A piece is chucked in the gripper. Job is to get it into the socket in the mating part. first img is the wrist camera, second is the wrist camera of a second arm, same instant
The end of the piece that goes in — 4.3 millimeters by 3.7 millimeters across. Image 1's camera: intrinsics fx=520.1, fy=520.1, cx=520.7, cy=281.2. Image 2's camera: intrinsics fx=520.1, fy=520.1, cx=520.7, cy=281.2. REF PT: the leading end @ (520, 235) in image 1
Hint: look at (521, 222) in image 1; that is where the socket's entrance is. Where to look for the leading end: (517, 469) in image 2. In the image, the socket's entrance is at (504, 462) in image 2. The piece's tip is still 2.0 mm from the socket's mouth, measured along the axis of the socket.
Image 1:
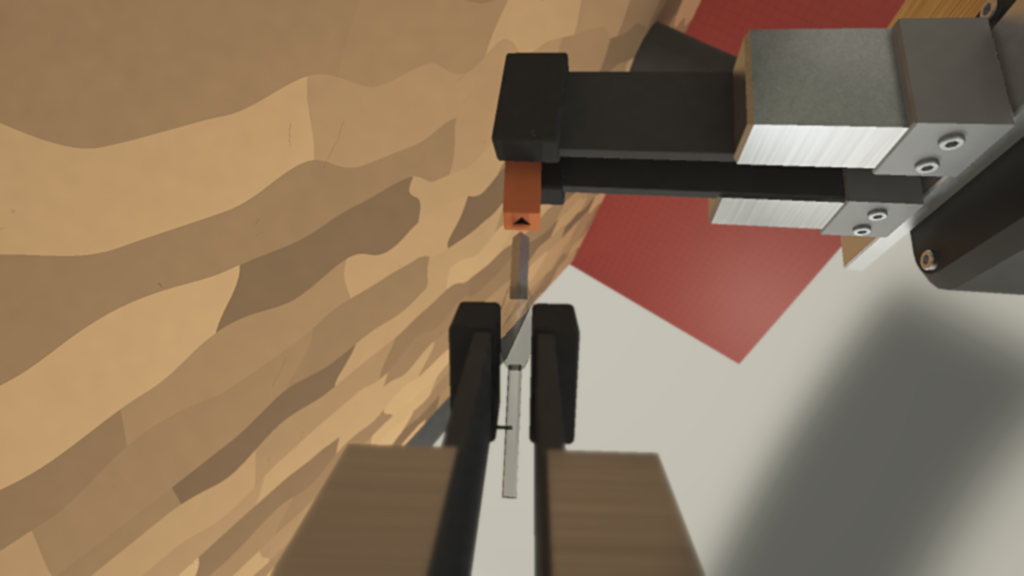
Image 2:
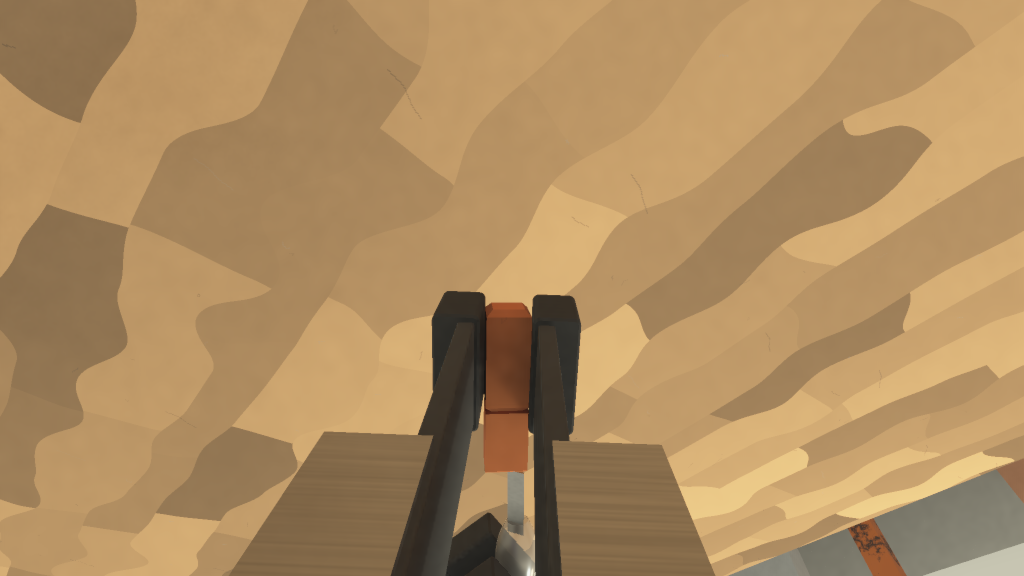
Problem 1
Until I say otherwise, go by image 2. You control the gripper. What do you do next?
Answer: Move the piece 3 mm to the left and 1 mm nearer to the camera. Then slide it straight in.
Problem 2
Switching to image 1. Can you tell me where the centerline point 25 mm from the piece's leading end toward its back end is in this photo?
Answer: (516, 333)
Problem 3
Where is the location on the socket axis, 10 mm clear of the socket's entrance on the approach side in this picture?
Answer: (520, 259)
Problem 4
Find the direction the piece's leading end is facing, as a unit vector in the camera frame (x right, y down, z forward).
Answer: [0.04, -0.94, 0.35]
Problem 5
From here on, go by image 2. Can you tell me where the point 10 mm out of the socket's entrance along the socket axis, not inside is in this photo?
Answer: (503, 500)
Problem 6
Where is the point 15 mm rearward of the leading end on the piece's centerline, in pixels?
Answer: (517, 525)
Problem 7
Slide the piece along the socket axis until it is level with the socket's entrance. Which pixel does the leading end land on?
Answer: (518, 461)
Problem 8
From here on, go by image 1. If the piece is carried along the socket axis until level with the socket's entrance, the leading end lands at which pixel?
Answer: (521, 228)
